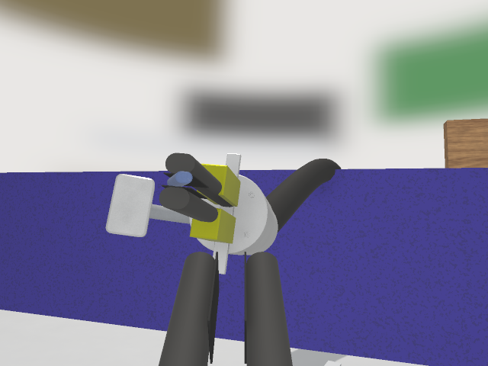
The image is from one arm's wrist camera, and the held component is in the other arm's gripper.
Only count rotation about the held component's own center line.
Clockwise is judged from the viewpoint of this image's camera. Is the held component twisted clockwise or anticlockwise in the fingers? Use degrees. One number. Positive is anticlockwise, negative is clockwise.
6
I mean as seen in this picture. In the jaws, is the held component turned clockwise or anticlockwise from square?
anticlockwise
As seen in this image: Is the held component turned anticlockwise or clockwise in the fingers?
anticlockwise
